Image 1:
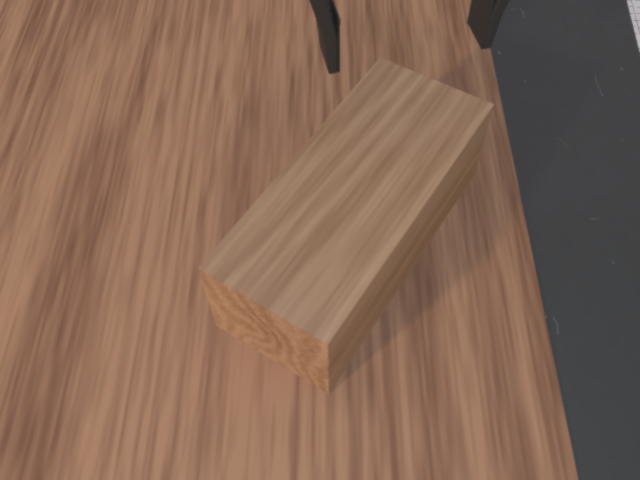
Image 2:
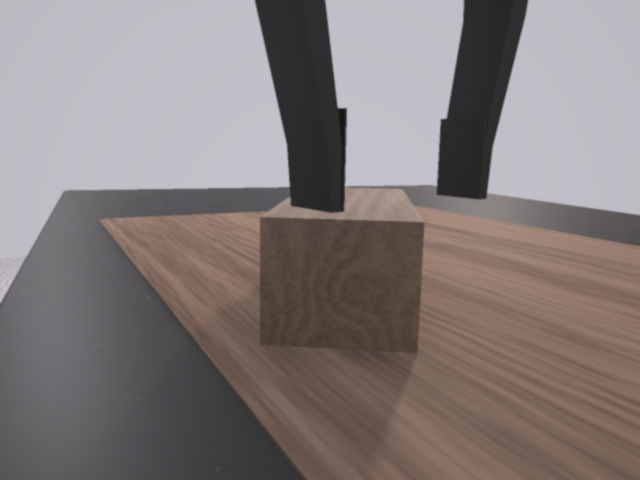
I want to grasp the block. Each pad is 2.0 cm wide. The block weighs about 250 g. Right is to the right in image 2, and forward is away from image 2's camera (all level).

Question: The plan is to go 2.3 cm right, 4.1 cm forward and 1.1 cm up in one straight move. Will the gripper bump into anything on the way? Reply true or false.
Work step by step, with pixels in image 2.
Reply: Path of the gripper's tip: [397, 202] to [439, 166]
Height above the table: 5.7 cm to 6.7 cm
Nothing is in the way.
Answer: false
